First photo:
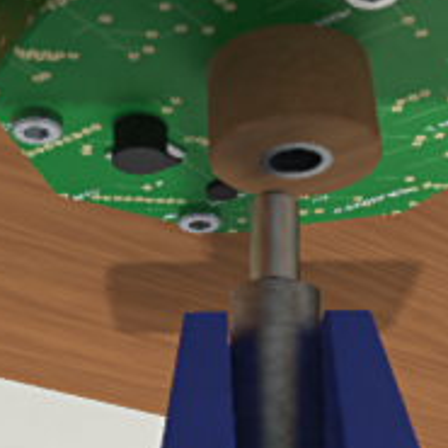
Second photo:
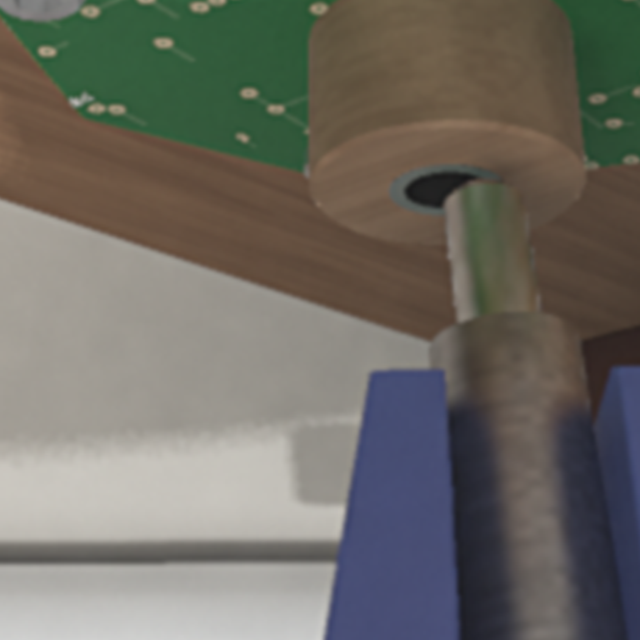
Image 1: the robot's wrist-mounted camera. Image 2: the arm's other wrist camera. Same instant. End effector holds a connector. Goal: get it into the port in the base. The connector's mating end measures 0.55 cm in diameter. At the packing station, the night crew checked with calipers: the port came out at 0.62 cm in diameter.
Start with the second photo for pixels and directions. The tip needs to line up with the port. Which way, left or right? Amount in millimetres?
left, 2.5 mm
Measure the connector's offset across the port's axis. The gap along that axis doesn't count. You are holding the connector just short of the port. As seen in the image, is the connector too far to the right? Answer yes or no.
Yes
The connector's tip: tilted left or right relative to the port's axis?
left
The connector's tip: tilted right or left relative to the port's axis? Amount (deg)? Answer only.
left, 4°
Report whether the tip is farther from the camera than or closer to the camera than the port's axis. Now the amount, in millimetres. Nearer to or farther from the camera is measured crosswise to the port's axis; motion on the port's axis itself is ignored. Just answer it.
closer, 4.1 mm
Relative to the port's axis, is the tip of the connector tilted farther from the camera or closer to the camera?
farther
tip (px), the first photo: (275, 195)
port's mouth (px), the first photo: (295, 160)
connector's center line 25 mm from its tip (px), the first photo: (276, 430)
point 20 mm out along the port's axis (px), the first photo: (312, 338)
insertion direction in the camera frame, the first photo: [-0.01, -0.78, 0.62]
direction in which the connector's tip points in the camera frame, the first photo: [0.05, -0.83, 0.56]
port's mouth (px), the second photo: (447, 189)
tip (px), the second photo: (482, 193)
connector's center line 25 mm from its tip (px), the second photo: (534, 573)
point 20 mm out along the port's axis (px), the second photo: (460, 480)
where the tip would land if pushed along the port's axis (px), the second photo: (481, 162)
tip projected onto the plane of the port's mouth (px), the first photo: (273, 178)
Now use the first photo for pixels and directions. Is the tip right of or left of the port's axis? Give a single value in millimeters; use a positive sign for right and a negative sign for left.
-2.7
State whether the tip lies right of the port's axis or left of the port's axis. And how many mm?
left, 2.7 mm
